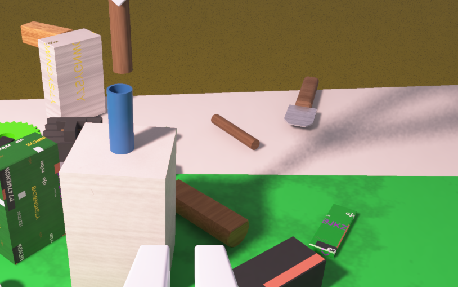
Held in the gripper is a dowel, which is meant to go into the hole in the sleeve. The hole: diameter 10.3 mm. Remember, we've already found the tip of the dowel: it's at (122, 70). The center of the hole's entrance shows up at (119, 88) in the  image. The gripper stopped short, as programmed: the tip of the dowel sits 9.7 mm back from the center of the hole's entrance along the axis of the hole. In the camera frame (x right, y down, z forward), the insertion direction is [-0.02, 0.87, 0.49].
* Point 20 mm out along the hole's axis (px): (117, 50)
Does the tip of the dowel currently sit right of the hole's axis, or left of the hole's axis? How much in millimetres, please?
Right, 2.0 mm
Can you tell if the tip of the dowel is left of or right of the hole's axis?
Right
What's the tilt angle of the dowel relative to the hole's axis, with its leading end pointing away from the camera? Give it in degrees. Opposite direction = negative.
-3
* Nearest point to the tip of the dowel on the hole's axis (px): (118, 70)
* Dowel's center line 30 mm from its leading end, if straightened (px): (120, 9)
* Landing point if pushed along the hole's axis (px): (123, 88)
